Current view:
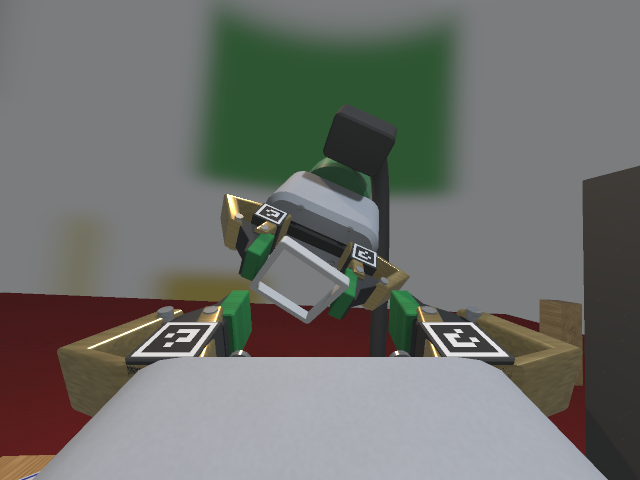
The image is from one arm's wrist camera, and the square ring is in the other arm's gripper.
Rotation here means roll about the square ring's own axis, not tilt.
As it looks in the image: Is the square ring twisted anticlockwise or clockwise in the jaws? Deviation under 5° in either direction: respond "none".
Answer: clockwise
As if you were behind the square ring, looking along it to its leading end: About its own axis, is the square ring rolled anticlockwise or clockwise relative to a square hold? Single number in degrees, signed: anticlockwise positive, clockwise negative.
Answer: 13
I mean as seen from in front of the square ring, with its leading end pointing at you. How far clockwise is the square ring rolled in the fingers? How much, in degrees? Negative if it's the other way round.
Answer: 13
